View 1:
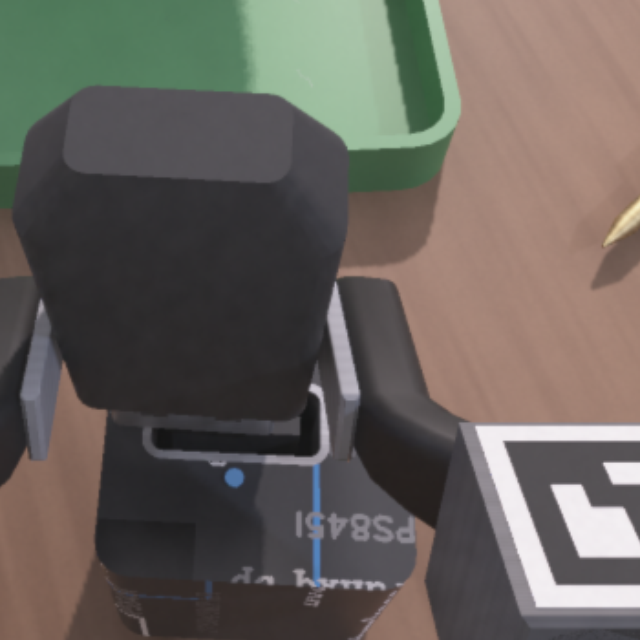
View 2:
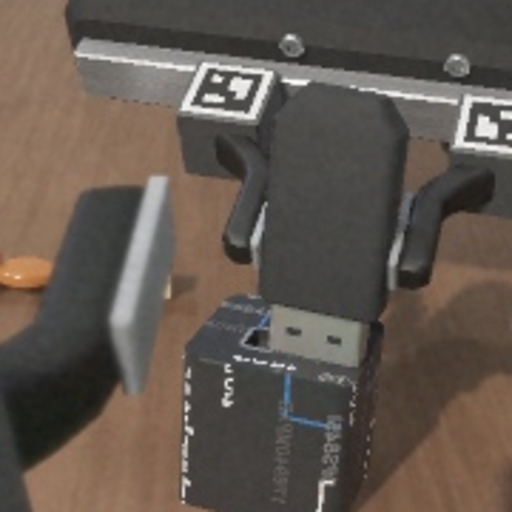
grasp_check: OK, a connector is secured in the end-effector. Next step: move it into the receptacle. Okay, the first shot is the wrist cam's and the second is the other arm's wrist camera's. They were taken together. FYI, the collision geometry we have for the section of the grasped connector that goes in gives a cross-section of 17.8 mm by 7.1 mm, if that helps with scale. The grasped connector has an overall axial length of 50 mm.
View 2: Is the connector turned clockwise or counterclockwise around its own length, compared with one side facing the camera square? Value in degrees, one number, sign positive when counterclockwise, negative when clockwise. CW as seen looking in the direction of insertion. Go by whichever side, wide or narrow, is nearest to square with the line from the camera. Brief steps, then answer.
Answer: Across its tip, its midline runs from (272, 342) to (361, 362)
Square to the camera, that would run from (269, 347) to (363, 357)
So it's rolled about 14° clockwise
Answer: -14
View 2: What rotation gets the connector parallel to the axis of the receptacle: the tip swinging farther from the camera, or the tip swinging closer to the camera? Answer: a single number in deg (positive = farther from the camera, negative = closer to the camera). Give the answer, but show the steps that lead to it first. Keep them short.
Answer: Tip at (316, 352)
50 mm back along its center line: (345, 92)
If it were straight, that would be at (338, 94)
The difference has a component of 3.6 px farther from the camera
At about 1.45 px/mm, that's 3.6 / 1.45 = 2.5 mm
Its tail end leans asin(2.5 / 50) = 3° that way, so its tip points closer to the camera
Answer: +3
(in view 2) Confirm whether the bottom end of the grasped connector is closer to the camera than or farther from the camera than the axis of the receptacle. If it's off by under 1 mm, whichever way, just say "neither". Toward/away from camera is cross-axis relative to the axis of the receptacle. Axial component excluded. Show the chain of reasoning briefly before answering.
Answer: View 2: tip at (316, 352), receptacle at (295, 345)
View 1: tip at (194, 400), receptacle at (236, 420)
Let g be the gap along the axis, d the offset away from view 2's camera, and s the offset to the right in view 2
s ≈ 4.1 mm
In view 2 it looks -1.1 mm out along the axis: 0.89 g + 0.46 d = -1.1
In view 1 it looks 1.8 mm out along the axis: 0.38 g - 0.89 d - 0.26 s = 1.8
Solving: g = 0.4 mm, d = -3.1 mm
Answer: closer
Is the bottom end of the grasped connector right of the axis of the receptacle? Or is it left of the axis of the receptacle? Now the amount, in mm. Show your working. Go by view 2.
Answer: Tip at (316, 352), receptacle at (295, 345)
Gap along the axis ≈ 0.4 mm
Pushed straight in, it lands at (316, 354)
Its miss has a component of 21.6 px right
Scale that way ≈ 5.26 px/mm
Offset = 21.6 / 5.26 = 4.1 mm
Answer: right, 4.1 mm
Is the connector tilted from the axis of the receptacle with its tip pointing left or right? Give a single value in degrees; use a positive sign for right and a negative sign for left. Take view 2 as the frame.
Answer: -1
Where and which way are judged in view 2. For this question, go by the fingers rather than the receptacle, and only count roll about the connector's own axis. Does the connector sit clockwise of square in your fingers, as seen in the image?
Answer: Yes
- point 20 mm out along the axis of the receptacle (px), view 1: (243, 338)
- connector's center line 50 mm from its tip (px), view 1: (179, 135)
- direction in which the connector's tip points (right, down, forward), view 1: [0.02, 0.41, 0.91]
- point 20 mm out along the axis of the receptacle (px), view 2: (303, 248)
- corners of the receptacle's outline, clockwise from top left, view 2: (255, 327), (347, 345), (337, 363), (242, 344)
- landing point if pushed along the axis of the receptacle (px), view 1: (194, 402)
